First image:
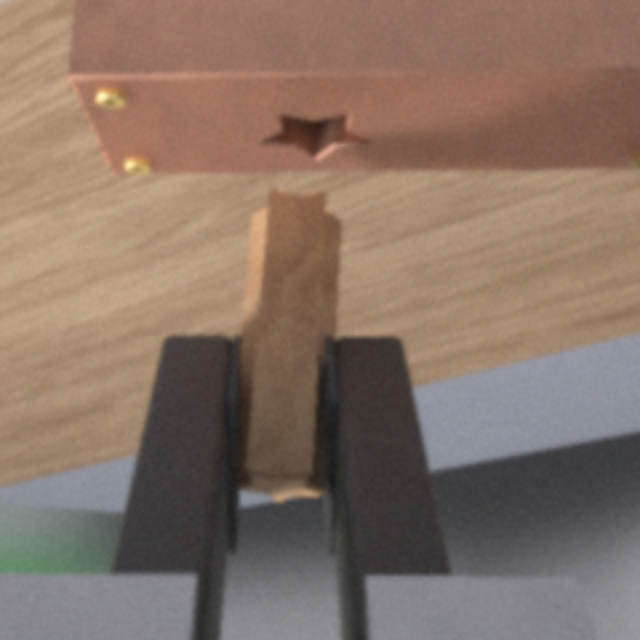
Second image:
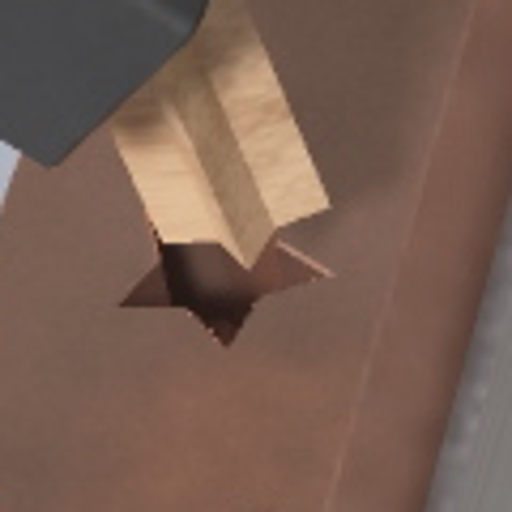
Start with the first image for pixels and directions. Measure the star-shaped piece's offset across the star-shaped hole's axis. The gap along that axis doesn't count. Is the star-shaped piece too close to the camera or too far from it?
Too far

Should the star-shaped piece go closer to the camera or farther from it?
Closer

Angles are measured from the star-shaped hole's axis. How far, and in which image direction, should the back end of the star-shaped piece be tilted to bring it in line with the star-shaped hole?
3° to the right

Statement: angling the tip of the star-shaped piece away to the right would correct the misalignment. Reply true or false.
false

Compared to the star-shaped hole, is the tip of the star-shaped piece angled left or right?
Right.

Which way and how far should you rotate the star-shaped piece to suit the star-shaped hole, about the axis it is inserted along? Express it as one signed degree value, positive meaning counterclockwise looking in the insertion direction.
+3°

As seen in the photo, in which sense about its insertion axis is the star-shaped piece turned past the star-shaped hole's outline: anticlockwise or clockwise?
clockwise

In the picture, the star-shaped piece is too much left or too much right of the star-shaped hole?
Too much left

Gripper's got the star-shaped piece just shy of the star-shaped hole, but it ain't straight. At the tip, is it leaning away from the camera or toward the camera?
Away
